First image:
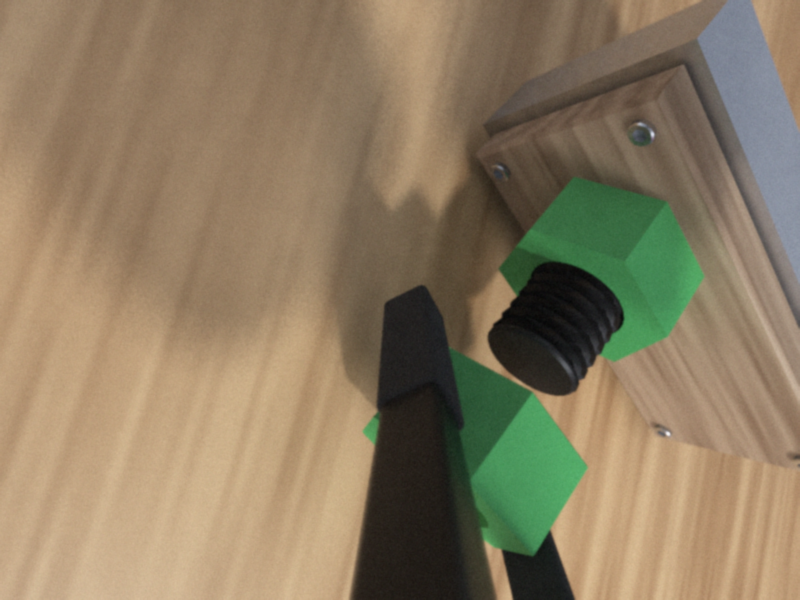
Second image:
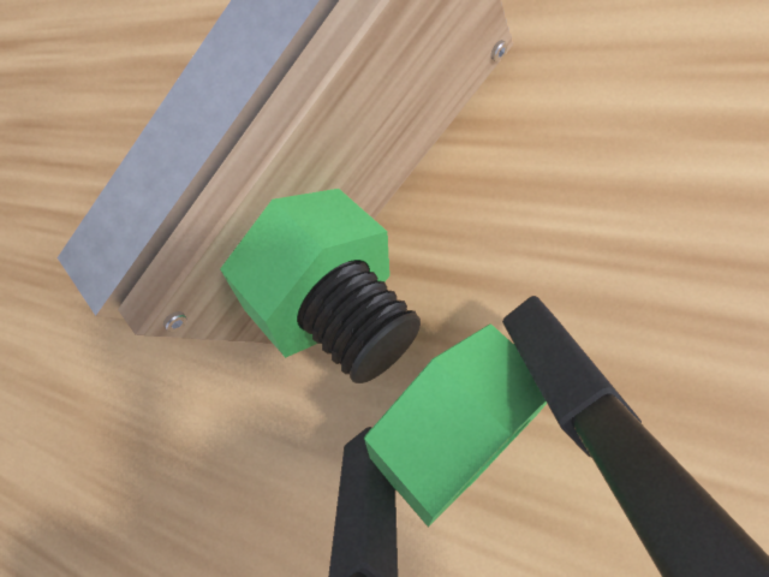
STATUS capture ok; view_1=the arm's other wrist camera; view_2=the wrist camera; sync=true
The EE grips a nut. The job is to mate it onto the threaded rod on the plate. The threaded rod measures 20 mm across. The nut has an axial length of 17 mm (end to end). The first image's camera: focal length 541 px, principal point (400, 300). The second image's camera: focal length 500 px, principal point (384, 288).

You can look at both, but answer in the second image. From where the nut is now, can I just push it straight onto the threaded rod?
Yes. It's lined up and straight, so push it straight on.
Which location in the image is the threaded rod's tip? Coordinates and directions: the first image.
(528, 363)
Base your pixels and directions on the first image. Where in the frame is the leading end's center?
(493, 410)
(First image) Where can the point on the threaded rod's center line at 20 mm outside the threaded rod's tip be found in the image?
(467, 446)
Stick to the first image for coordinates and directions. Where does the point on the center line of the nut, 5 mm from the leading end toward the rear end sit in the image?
(478, 432)
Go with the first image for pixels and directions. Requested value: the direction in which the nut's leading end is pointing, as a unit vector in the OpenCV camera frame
[0.62, -0.69, 0.37]
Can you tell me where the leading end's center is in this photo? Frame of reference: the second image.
(428, 393)
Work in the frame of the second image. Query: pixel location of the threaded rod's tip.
(388, 351)
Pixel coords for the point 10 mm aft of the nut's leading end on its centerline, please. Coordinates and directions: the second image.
(464, 430)
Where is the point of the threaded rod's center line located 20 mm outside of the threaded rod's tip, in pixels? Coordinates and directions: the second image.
(458, 423)
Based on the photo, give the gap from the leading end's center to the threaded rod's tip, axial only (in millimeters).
11.9
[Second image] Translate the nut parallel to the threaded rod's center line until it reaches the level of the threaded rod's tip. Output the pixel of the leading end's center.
(387, 352)
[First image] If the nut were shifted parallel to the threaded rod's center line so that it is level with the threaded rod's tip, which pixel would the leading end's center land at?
(528, 363)
